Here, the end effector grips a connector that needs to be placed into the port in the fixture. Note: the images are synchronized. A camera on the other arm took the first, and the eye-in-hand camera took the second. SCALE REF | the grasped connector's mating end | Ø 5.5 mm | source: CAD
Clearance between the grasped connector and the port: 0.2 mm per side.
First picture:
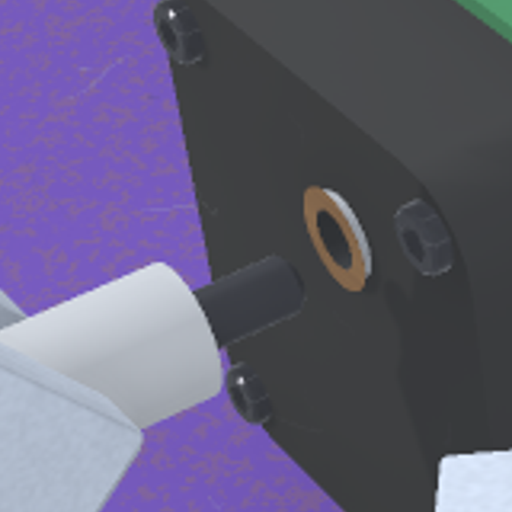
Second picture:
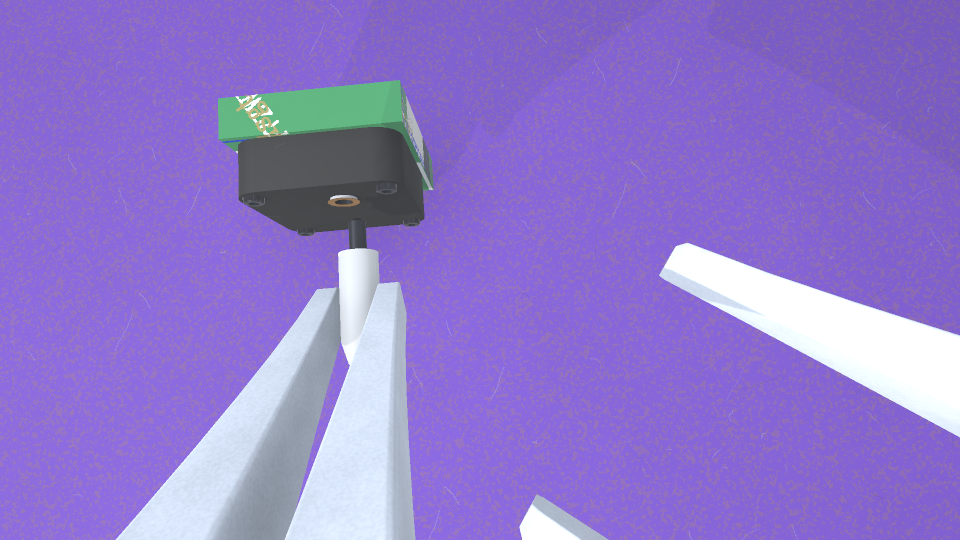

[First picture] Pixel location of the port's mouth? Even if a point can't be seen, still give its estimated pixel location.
(334, 239)
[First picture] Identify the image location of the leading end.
(294, 280)
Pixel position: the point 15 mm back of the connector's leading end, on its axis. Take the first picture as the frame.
(143, 347)
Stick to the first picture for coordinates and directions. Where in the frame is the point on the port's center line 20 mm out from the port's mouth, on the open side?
(139, 331)
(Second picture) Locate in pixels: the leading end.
(357, 219)
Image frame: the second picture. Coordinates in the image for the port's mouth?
(344, 202)
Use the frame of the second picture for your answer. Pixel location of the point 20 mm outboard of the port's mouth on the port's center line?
(346, 262)
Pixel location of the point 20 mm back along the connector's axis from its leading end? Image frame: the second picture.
(359, 281)
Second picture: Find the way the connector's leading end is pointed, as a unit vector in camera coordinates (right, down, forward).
[-0.08, -0.98, 0.18]
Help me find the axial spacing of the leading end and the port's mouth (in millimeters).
6.7
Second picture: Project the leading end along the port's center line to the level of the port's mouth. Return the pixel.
(356, 199)
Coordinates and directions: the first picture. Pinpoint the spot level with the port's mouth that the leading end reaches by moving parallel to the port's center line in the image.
(358, 249)
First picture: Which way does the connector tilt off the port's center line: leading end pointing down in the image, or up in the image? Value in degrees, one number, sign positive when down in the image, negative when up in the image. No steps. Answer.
1
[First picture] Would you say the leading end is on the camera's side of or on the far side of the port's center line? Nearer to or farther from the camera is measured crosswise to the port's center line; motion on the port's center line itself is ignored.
Camera's side
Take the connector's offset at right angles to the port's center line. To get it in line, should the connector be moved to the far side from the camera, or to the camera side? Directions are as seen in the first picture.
To the far side from the camera, 4.3 mm.
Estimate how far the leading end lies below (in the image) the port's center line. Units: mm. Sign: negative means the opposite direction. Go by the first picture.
1.7
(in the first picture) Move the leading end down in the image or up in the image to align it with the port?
Up
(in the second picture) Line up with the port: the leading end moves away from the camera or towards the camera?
Away
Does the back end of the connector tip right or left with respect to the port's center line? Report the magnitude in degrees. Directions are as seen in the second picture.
0 deg
